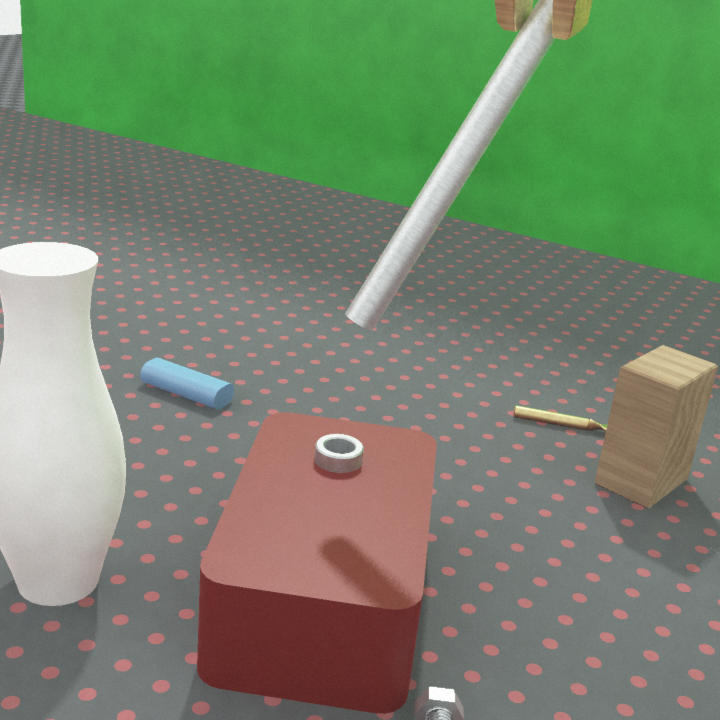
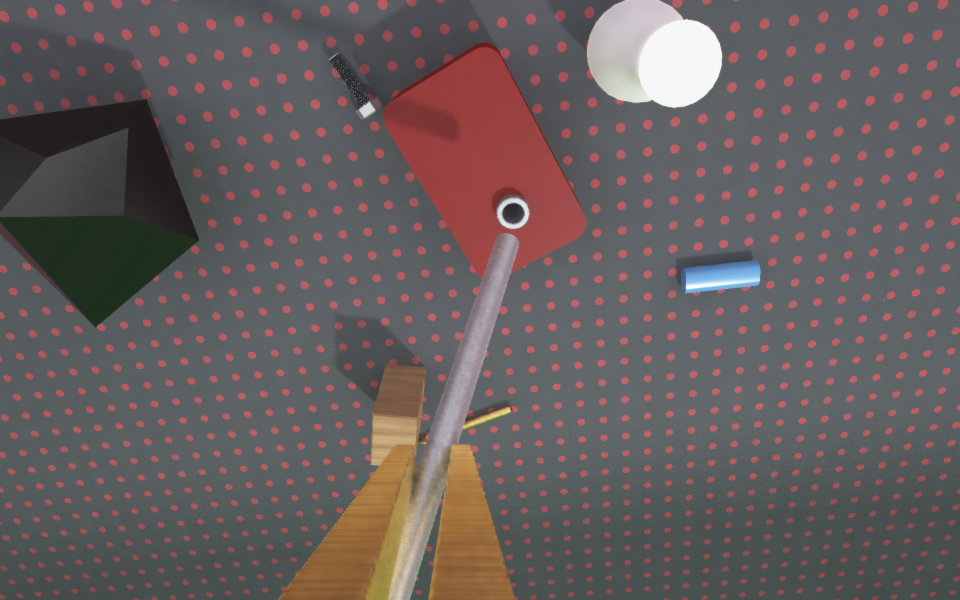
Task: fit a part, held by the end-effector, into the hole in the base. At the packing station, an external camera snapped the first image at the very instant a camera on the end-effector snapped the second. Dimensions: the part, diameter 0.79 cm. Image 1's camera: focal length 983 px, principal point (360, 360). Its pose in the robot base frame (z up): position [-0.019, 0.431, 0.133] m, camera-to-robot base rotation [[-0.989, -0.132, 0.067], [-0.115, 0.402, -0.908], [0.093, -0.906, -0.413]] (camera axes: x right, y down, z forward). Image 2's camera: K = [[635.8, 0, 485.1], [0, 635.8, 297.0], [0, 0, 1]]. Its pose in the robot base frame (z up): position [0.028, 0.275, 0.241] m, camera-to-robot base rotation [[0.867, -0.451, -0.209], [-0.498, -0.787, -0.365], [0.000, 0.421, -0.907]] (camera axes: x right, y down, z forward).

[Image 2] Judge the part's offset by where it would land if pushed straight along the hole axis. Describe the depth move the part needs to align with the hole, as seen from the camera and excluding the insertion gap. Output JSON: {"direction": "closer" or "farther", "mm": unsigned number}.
{"direction": "farther", "mm": 2.2}
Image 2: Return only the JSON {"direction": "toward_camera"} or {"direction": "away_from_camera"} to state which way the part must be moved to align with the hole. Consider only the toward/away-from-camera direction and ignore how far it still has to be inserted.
{"direction": "away_from_camera"}
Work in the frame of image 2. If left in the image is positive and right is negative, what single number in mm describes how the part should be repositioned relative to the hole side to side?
-3.1 mm
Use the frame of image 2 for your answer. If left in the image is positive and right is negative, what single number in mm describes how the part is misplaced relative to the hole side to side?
+3.1 mm
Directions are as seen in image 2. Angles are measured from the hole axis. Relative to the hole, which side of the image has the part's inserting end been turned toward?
Right
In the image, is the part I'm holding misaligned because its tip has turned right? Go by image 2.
Yes
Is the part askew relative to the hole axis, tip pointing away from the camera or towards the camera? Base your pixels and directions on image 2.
Towards
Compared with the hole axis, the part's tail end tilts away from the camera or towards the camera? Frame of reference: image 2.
Away
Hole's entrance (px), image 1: (339, 445)
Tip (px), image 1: (358, 322)
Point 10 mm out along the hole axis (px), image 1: (343, 411)
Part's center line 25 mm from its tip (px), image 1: (413, 234)
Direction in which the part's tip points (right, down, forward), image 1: [-0.52, 0.83, 0.18]
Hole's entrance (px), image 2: (513, 213)
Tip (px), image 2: (507, 242)
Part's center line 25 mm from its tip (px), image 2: (489, 298)
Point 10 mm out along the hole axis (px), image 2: (514, 221)
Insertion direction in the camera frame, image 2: [0.00, -0.42, 0.91]
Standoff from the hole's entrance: 36.7 mm
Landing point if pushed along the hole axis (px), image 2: (504, 209)
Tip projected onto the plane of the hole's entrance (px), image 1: (345, 452)
